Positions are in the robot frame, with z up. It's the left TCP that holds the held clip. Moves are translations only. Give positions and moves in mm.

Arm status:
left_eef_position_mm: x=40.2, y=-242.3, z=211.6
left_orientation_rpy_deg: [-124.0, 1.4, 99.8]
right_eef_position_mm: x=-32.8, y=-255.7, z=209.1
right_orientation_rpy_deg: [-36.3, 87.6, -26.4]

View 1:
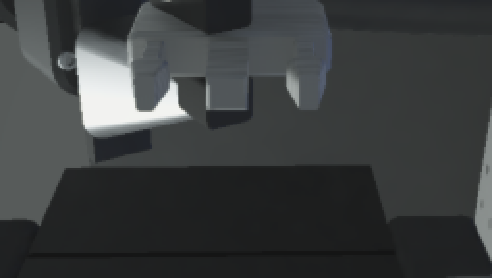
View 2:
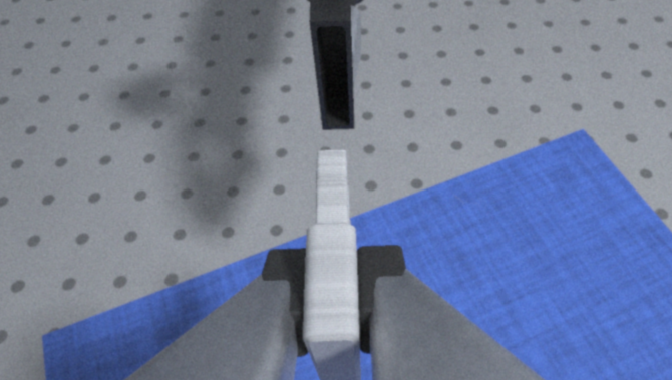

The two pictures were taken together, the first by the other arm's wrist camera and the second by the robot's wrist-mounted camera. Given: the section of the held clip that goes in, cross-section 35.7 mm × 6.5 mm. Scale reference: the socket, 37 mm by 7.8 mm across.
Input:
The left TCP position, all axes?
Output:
x=40.2, y=-242.3, z=211.6
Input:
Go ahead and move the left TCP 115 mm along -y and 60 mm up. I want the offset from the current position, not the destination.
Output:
x=0.0, y=-115.0, z=60.0
